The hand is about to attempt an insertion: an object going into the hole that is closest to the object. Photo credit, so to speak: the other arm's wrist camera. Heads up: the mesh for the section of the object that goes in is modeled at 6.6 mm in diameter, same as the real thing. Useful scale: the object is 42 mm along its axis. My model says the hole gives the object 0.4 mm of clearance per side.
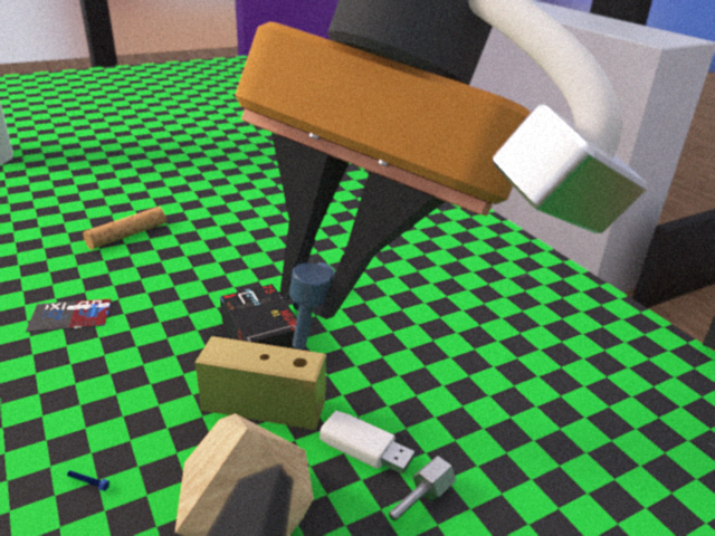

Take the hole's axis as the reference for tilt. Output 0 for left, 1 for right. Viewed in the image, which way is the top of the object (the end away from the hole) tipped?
1

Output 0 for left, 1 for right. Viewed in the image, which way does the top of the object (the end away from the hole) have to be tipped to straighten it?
0

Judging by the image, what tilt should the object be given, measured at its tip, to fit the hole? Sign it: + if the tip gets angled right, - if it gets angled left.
9°
